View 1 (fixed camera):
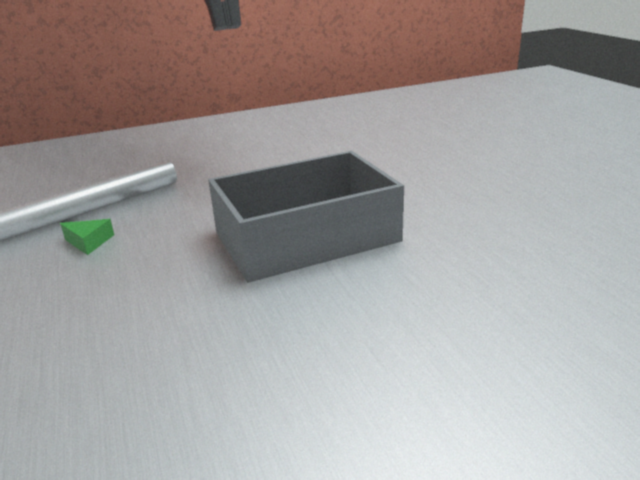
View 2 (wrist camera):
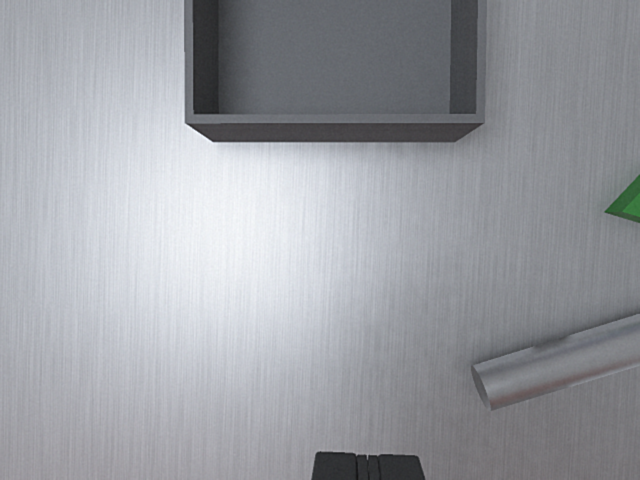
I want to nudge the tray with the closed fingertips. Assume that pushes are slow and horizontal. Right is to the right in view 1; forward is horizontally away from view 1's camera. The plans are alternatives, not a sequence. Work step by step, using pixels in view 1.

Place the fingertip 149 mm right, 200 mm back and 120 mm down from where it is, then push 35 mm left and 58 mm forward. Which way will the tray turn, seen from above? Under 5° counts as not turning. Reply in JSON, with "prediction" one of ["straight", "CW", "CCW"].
Center of mass: (305, 216)
Path: (408, 231) to (356, 200)
Looking along the push, its line passes 35 mm right of the center of mass.
Pushing on the right turns it counterclockwise.
Answer: {"prediction": "CCW"}

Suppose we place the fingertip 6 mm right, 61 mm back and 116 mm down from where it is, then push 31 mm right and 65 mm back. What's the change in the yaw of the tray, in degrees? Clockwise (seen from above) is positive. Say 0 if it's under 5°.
Center of mass: (305, 216)
Path: (239, 165) to (266, 191)
Looking along the push, its line passes 24 mm right of the center of mass.
Pushing on the right turns it counterclockwise.
Answer: -9

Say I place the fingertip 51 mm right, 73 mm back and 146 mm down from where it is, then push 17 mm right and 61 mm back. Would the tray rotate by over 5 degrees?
Center of mass: (305, 216)
Path: (288, 197) to (304, 225)
The line of the push goes through the center of mass.
That leaves almost no lever to turn it.
Answer: No.

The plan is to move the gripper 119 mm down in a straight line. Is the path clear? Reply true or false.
Path of the gripper's tip: (227, 27) to (241, 147)
Height above the table: 155 mm to 35 mm
Nothing is in the way.
Answer: true

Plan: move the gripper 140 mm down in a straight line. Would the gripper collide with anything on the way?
Path of the gripper's tip: (227, 27) to (243, 165)
Height above the table: 155 mm to 15 mm
Nothing is in the way.
Answer: No.

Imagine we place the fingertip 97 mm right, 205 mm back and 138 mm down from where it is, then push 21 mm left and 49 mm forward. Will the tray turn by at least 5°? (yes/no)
Center of mass: (305, 216)
Path: (339, 257) to (311, 228)
Looking along the push, its line passes 2 mm left of the center of mass.
That leaves almost no lever to turn it.
Answer: no
